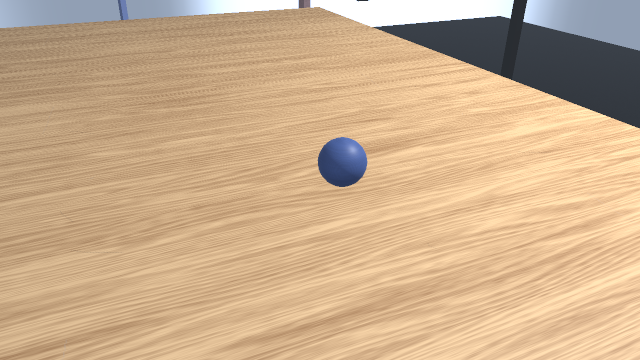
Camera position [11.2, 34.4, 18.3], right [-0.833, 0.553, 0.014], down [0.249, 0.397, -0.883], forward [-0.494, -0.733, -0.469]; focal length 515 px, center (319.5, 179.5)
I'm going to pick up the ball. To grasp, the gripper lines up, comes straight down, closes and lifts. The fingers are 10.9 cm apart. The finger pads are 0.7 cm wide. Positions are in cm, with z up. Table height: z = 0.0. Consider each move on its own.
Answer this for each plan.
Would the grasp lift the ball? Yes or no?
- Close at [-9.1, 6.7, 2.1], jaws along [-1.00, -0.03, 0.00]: Yes
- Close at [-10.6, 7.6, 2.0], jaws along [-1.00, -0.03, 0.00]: Yes
